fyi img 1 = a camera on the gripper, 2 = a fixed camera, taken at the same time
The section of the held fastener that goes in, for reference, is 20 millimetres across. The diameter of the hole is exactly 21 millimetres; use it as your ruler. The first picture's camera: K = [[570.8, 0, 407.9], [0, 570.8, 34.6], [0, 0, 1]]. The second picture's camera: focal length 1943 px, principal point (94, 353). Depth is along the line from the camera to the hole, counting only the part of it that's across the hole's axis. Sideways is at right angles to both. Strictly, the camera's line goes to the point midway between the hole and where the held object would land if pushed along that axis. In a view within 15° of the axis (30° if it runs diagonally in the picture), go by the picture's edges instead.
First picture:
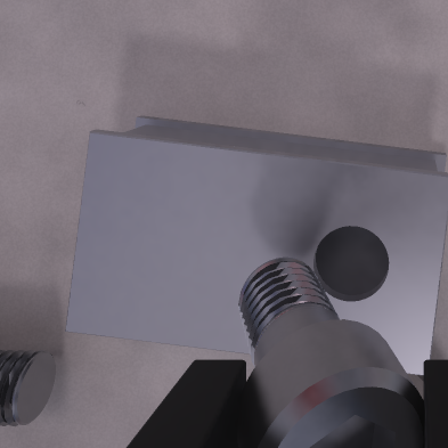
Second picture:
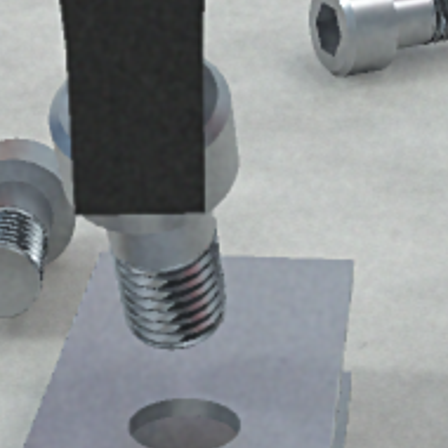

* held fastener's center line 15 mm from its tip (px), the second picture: (166, 259)
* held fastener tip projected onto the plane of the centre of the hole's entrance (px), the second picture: (177, 383)
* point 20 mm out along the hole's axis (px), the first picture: (342, 296)
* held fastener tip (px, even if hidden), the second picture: (176, 311)

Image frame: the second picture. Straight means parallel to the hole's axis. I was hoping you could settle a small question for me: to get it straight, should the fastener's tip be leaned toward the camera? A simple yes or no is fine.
Yes

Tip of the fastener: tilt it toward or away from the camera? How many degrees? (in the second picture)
Toward, 24.1°
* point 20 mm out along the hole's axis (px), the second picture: (182, 328)
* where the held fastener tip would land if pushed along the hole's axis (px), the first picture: (291, 268)
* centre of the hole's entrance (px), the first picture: (351, 263)

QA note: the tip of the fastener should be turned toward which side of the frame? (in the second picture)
Left

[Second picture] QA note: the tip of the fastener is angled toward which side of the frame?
Right
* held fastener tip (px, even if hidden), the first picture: (278, 293)
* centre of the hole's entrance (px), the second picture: (184, 425)

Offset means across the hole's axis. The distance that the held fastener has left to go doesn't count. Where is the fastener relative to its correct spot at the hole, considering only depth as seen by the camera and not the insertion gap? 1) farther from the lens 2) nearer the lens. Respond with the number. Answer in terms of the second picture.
1

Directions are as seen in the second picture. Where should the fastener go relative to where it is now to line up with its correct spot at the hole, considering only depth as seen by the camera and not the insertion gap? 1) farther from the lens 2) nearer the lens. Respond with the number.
2
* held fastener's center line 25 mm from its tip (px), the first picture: (302, 353)
